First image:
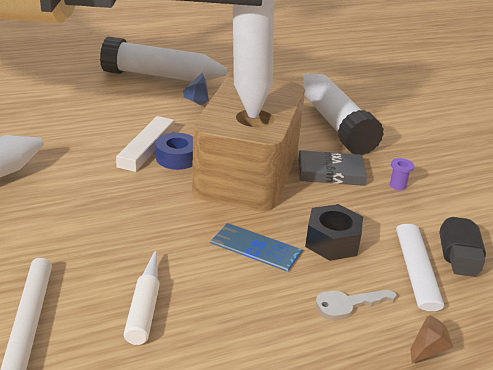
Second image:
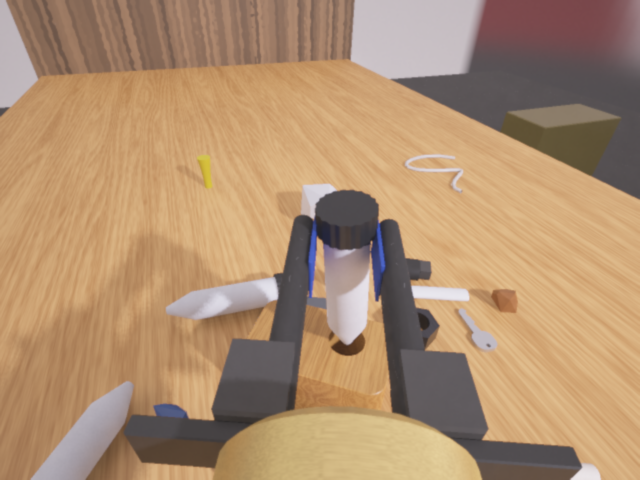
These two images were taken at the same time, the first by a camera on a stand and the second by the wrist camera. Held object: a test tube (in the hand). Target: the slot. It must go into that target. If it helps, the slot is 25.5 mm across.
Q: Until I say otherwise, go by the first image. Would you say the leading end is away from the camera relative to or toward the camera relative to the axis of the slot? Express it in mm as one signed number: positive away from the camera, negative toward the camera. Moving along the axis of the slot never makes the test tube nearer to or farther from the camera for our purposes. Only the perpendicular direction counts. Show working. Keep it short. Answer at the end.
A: The first image: leading end at [253, 115], slot at [255, 118]
The second image: leading end at [347, 340], slot at [346, 340]
Let g be the gap along the axis, d the offset away from the first image's camera, and s the offset to the right in the first image
s ≈ -1.3 mm
In the first image it looks 1.4 mm out along the axis: 0.89 g + 0.46 d = 1.4
In the second image it looks 0.2 mm across the axis (right is positive): -1.0 d - 0.05 s = 0.2
Solving: g = 1.6 mm, d = -0.1 mm
Answer: -0.1

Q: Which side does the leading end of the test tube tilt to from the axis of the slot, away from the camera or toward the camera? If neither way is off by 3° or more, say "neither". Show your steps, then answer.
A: If it were straight, the test tube would be seen about 63° from end-on
It's seen about 67° from end-on
Its rear end leans 67 - 63 = 4° away from the camera, so its leading end points toward the camera
Answer: toward

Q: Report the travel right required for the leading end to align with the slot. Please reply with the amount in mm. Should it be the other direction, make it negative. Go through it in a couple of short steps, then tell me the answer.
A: Leading end at [253, 115], slot at [255, 118]
Gap along the axis ≈ 1.6 mm
Pushed straight in, it lands at [253, 118]
Its miss has a component of 2.0 px left
Scale that way ≈ 1.53 px/mm
Offset = 2.0 / 1.53 = 1.3 mm
Answer: 1.3

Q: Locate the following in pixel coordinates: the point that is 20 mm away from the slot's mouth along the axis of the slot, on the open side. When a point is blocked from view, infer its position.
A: [257, 90]

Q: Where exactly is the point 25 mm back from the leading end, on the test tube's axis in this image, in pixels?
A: [253, 79]

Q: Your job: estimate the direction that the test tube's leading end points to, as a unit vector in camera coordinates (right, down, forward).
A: [0.00, 0.87, 0.49]

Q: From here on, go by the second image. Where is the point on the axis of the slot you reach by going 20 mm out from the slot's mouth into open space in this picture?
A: [348, 320]

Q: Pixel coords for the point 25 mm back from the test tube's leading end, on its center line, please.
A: [346, 317]

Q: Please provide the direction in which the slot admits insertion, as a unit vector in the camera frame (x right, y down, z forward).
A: [-0.01, 0.80, 0.60]

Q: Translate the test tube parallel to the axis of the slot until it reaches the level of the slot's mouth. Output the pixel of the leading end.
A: [346, 341]

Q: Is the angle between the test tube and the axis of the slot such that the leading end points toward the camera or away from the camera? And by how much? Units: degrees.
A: away, 4°

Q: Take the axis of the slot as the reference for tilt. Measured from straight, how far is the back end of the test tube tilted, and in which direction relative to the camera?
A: 4°, toward the camera
